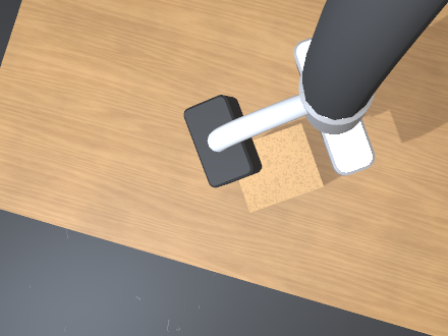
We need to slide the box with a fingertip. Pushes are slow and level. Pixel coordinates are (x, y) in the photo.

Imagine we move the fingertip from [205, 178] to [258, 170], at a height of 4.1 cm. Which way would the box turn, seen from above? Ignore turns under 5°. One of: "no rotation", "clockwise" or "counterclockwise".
no rotation
